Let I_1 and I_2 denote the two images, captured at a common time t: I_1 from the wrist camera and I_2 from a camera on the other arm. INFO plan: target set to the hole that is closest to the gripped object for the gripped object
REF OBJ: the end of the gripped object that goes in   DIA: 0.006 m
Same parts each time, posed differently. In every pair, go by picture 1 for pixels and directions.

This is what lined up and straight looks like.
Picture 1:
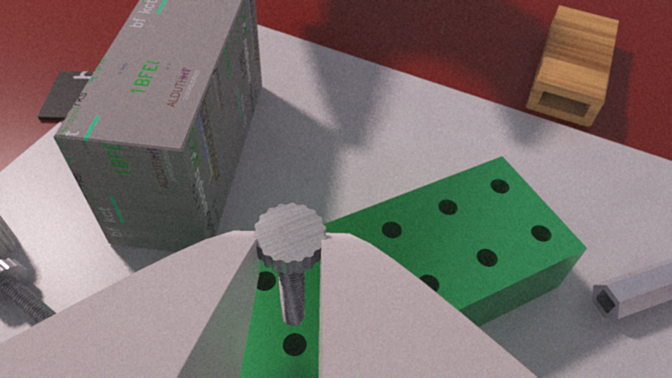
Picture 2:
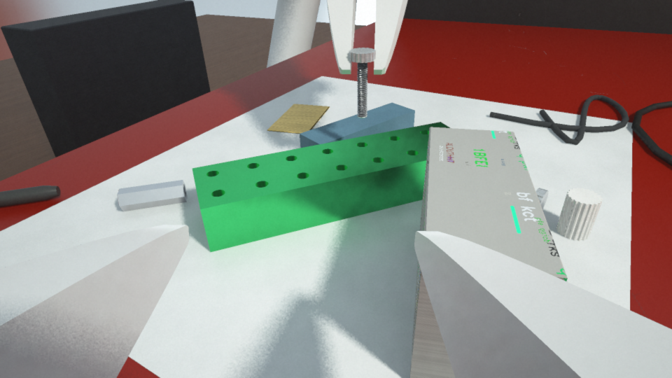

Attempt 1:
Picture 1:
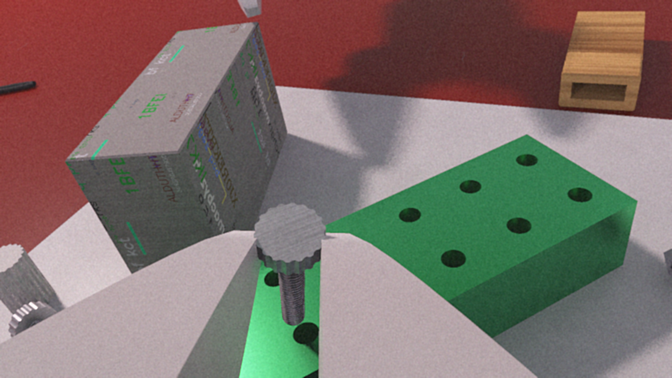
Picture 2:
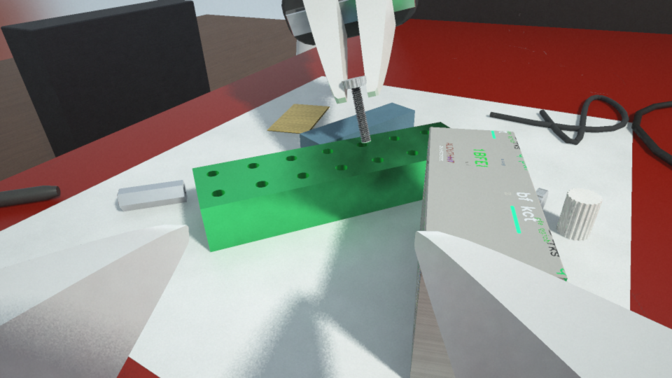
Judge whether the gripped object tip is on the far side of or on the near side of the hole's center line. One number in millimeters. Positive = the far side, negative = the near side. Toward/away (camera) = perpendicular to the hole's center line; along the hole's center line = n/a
3.8
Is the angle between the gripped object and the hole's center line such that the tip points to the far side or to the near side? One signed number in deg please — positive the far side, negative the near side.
16
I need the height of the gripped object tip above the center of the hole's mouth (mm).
3.4 mm

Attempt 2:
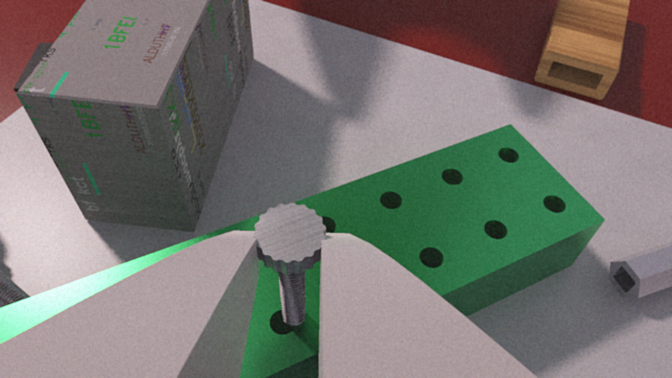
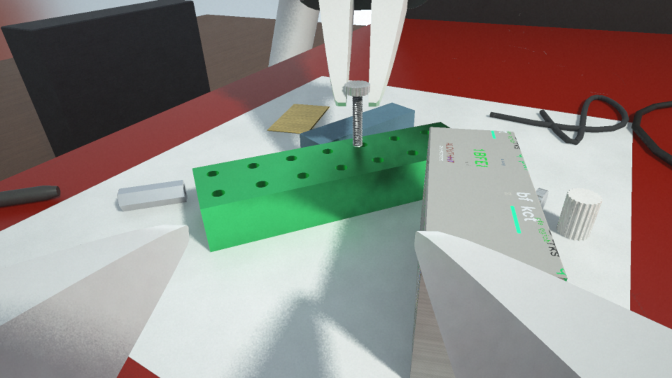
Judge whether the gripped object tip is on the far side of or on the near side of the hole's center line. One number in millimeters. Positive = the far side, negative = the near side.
1.3
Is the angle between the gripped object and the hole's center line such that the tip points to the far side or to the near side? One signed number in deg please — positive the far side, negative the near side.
0
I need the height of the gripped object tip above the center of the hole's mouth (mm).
0.4 mm

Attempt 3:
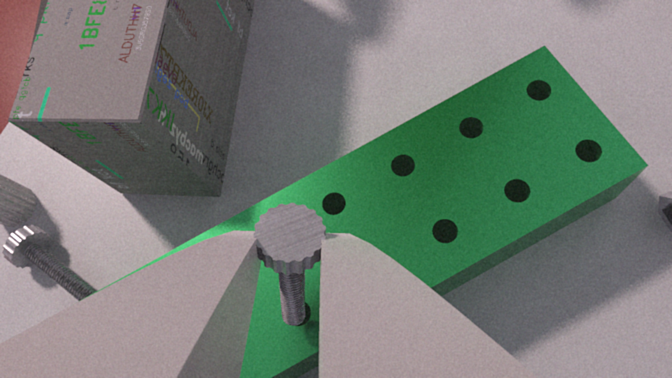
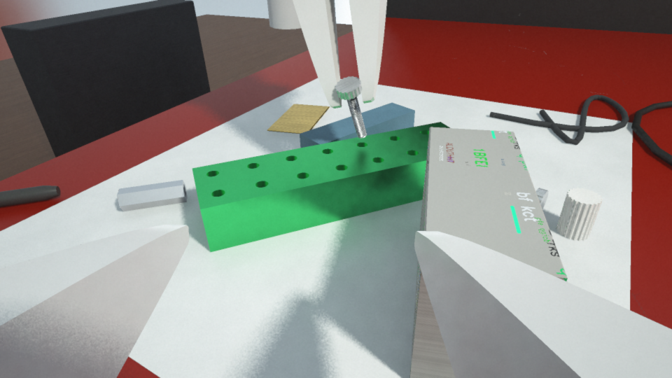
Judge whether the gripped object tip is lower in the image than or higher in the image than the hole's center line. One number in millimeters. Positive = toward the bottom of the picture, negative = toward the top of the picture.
1.3
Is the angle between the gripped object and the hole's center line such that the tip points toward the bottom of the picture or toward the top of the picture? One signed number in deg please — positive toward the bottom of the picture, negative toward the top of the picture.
19
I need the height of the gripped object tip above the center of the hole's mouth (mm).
5.6 mm

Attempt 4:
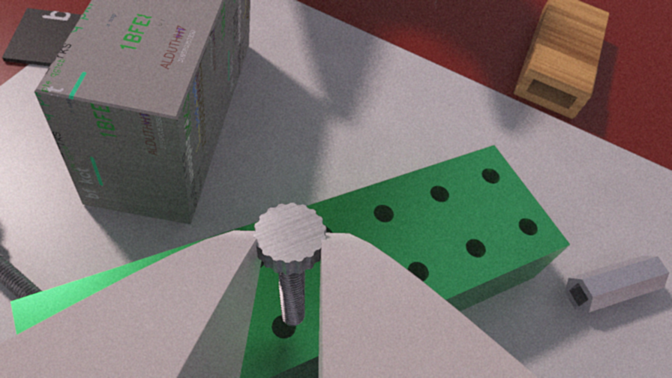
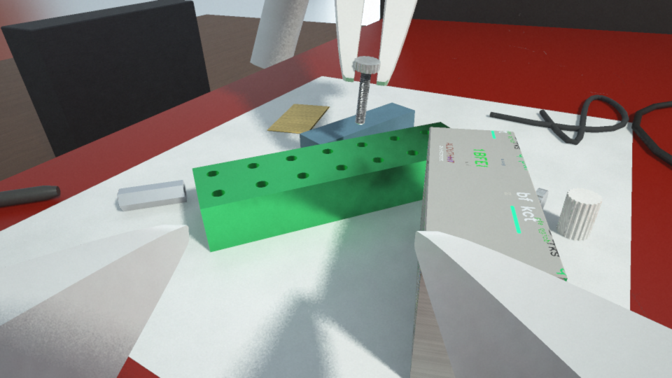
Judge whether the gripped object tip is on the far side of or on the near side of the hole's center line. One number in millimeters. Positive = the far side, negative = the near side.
-1.6
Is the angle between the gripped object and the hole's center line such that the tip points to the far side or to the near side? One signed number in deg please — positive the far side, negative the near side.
-4
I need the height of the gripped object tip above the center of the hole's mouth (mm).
13.6 mm

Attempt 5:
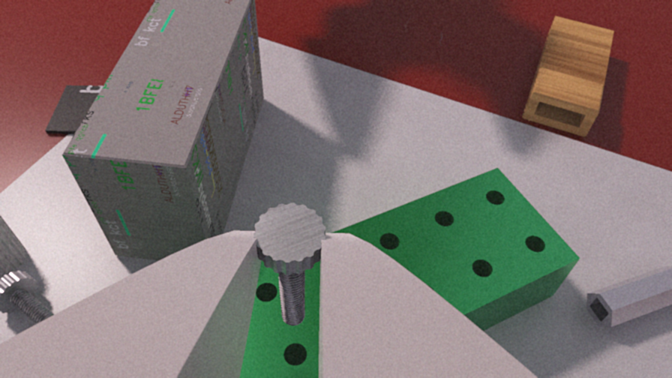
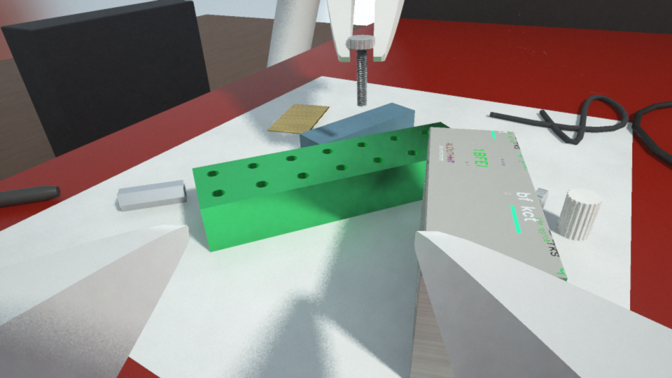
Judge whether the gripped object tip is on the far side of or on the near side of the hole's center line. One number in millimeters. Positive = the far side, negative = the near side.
-0.1
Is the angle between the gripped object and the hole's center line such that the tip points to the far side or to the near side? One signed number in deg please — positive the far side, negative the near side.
0
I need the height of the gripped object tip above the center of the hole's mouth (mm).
25.0 mm
